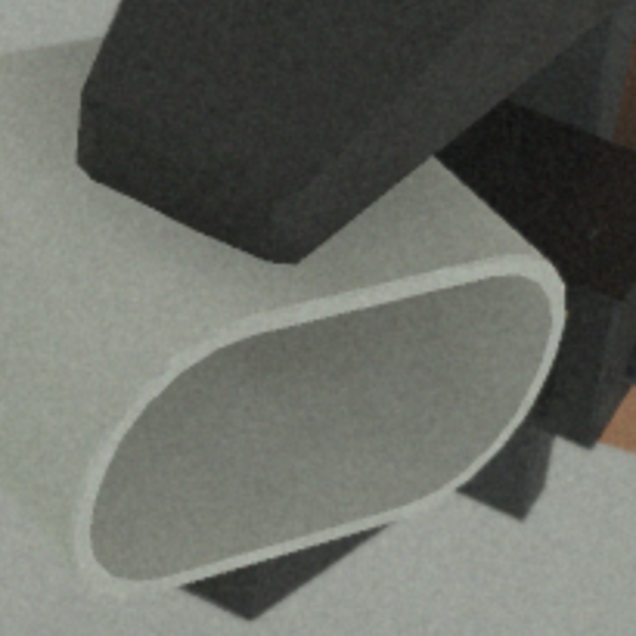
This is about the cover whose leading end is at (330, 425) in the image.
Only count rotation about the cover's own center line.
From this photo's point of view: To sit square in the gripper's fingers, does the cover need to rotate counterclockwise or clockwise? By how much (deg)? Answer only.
14.4° counterclockwise

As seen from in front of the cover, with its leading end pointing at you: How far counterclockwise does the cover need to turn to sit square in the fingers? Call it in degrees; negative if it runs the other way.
14.4

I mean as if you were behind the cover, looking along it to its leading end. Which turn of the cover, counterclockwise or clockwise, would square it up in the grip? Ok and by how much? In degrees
14.4° clockwise
